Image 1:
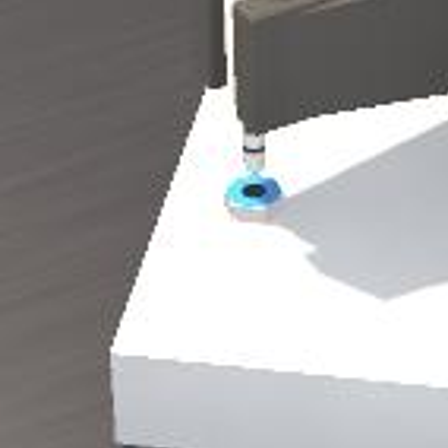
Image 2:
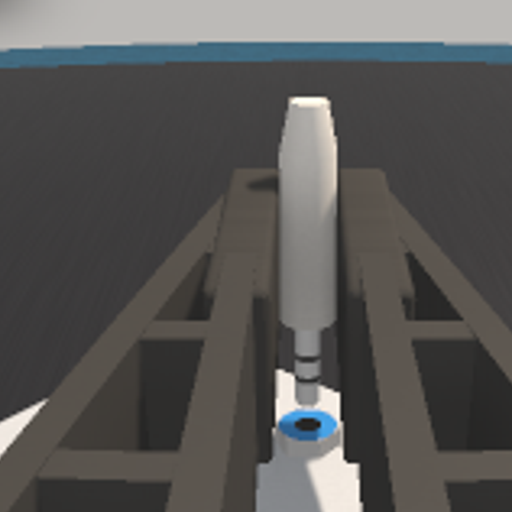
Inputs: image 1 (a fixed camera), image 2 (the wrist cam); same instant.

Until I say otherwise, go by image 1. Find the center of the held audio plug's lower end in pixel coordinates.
(254, 170)
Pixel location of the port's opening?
(253, 191)
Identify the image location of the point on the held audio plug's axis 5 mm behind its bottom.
(254, 143)
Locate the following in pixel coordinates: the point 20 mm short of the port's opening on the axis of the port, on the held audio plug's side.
(251, 84)
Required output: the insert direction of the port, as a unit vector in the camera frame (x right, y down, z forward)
[0.04, 0.76, 0.65]
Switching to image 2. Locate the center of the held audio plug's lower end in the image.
(307, 403)
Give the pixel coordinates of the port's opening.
(307, 424)
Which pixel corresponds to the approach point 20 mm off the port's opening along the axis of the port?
(307, 305)
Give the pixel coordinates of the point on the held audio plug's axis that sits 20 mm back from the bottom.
(307, 279)
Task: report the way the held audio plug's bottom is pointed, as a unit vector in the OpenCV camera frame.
[-0.01, 0.93, 0.38]
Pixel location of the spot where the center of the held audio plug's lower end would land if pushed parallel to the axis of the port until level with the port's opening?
(307, 425)
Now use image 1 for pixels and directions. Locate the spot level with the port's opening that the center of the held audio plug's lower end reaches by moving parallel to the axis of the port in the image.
(255, 190)
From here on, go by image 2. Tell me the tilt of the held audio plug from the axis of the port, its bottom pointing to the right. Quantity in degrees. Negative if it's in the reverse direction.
0
